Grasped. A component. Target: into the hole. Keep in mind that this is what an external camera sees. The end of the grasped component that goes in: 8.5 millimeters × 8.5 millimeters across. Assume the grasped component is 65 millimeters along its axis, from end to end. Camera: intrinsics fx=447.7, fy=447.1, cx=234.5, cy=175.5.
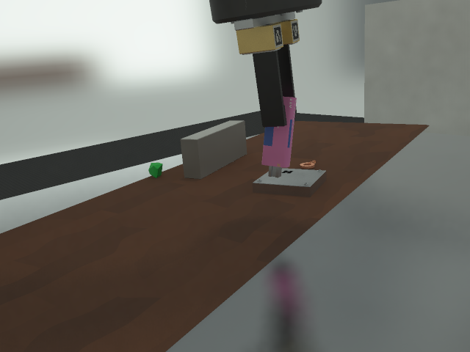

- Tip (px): (274,176)
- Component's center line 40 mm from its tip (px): (279,127)
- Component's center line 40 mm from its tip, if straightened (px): (272,128)
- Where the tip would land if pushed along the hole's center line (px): (276,207)
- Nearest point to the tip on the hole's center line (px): (286,147)
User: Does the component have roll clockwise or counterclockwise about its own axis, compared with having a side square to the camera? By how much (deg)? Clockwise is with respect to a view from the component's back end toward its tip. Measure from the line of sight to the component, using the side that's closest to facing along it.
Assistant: Can't tell exactly from this view: probably between 34 degrees clockwise and 11 degrees counterclockwise. A closer look or another angle would help.
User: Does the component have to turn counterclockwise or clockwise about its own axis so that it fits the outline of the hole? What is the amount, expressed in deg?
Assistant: Hard to tell from this view: somewhere between 26 degrees clockwise and 19 degrees counterclockwise. A closer look or another angle would help.
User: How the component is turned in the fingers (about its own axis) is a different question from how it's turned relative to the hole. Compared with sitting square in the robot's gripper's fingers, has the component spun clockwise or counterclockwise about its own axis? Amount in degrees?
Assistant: Hard to tell from this view: probably between 28 degrees clockwise and 17 degrees counterclockwise. A closer look or another angle would help.
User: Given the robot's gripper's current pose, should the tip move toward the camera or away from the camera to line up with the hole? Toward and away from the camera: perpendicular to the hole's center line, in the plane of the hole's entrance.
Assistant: Away
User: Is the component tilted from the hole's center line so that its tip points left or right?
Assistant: Left
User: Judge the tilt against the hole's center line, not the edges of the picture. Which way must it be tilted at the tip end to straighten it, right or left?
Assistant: right
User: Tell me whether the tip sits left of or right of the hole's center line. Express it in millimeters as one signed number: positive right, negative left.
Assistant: -12
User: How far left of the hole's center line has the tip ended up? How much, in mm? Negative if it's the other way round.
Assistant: 12
